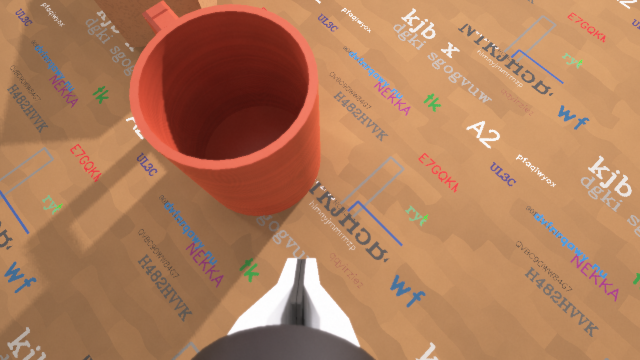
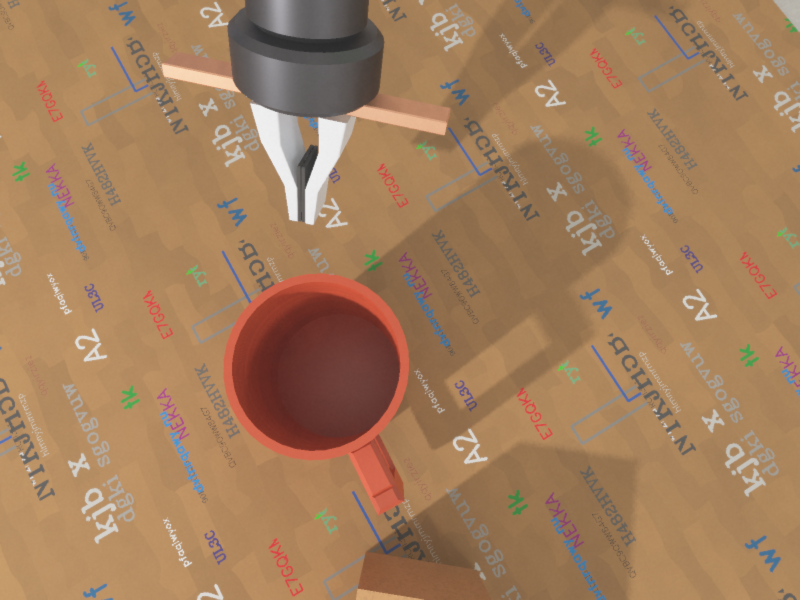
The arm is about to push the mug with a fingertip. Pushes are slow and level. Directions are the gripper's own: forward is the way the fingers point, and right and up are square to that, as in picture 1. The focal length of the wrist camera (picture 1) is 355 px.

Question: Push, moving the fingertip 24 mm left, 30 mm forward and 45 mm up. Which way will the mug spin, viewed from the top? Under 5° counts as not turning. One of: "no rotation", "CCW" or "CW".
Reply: no rotation

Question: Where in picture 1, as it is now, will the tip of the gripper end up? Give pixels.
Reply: (254, 162)

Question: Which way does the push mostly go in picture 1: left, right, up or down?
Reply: up
